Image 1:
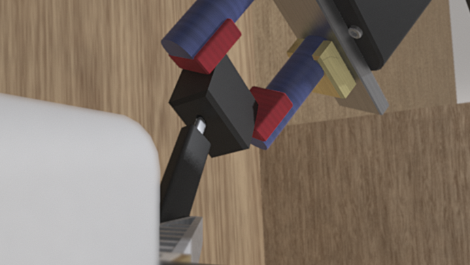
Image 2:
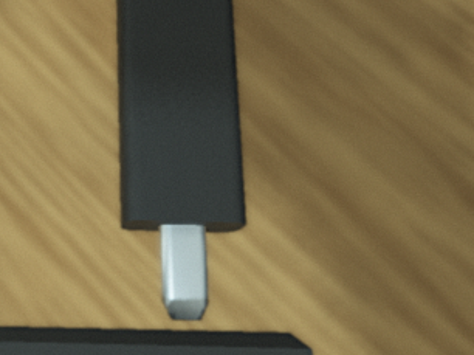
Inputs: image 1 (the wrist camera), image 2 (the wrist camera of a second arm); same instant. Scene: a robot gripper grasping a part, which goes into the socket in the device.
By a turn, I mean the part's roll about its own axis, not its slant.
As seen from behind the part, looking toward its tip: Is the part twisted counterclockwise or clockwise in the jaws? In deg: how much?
23 deg counterclockwise
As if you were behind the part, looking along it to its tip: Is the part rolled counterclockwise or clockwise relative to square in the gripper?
Counterclockwise
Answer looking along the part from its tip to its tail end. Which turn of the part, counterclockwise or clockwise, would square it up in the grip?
Counterclockwise
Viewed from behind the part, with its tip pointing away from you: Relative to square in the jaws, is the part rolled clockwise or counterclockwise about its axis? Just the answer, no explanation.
Counterclockwise
